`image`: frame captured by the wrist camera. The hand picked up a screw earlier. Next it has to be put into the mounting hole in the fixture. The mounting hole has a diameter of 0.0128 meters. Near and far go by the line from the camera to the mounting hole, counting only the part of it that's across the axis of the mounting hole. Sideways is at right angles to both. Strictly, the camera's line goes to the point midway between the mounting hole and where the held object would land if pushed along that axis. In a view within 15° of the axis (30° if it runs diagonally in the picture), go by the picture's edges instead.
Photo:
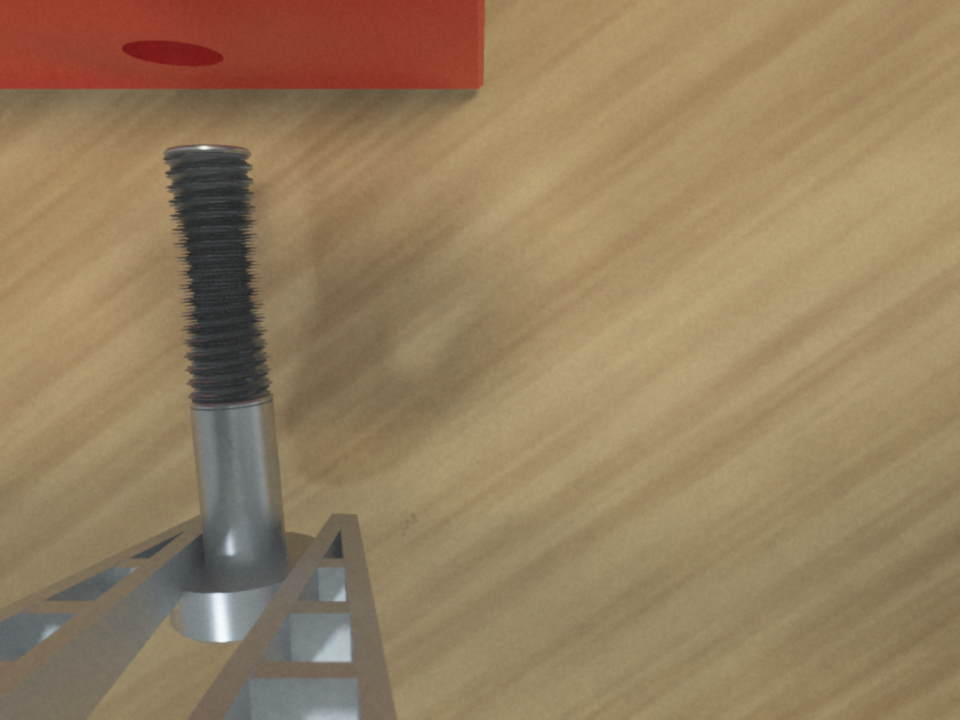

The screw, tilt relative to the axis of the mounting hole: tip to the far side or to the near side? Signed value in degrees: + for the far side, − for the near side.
+1
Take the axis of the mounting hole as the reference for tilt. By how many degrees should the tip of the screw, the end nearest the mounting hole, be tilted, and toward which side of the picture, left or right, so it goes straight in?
3° to the right
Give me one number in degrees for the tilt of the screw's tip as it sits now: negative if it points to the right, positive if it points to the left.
+3°
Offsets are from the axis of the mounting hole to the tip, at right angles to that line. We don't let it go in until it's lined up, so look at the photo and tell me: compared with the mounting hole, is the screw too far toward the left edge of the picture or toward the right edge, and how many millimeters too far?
Toward the right edge, 3.7 mm
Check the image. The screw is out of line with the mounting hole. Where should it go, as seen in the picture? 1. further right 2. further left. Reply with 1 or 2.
2
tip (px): [207, 150]
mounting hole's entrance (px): [173, 54]
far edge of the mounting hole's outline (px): [175, 65]
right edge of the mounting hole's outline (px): [223, 58]
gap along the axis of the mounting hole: 12.8 mm
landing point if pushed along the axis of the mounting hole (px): [203, 54]
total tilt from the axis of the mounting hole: 3°
